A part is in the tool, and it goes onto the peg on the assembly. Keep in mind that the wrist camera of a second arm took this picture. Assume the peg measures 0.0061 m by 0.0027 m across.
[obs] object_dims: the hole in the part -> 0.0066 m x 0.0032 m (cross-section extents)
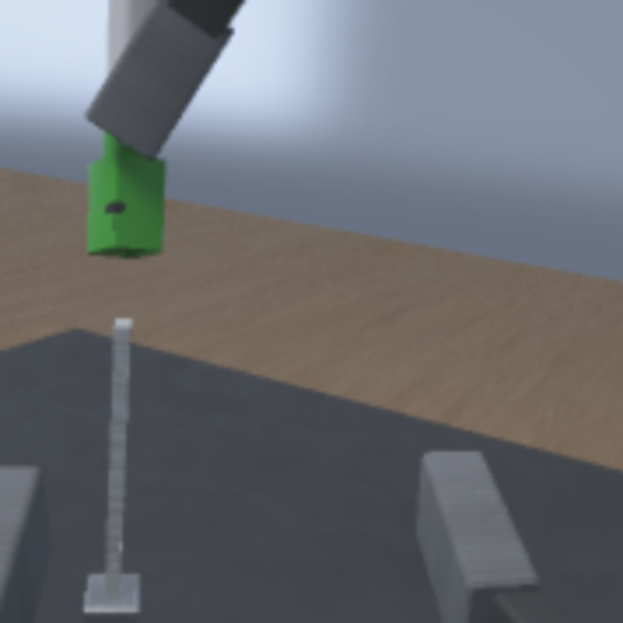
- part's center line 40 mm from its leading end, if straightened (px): [133, 14]
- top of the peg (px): [122, 322]
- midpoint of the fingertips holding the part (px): [121, 132]
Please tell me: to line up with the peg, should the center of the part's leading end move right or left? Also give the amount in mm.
right, 0.2 mm
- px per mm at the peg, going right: 5.9
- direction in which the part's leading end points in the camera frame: [-0.03, 1.00, -0.03]
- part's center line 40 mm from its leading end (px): [132, 29]
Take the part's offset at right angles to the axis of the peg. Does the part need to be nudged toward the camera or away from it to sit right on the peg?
Toward it
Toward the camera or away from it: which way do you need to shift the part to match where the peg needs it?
Toward
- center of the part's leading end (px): [124, 254]
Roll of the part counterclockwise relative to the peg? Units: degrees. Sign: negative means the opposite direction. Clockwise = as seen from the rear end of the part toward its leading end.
23
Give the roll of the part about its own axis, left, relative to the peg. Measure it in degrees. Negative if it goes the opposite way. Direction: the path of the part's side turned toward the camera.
-23
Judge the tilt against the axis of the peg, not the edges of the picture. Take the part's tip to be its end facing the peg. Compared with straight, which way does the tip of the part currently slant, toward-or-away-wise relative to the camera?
Toward the camera
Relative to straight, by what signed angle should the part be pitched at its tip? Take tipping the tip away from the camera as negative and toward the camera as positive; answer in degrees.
-19°
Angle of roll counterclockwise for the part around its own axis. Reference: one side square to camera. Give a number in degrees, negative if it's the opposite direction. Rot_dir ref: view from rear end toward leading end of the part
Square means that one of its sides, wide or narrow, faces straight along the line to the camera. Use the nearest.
21
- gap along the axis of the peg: 11.1 mm
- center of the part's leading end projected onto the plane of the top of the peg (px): [122, 314]
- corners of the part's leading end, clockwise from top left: [85, 254], [112, 247], [164, 253], [135, 259]
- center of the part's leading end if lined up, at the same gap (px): [125, 260]
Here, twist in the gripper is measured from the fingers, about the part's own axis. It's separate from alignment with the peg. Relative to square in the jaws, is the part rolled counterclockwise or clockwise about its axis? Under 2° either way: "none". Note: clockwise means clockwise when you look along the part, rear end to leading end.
counterclockwise
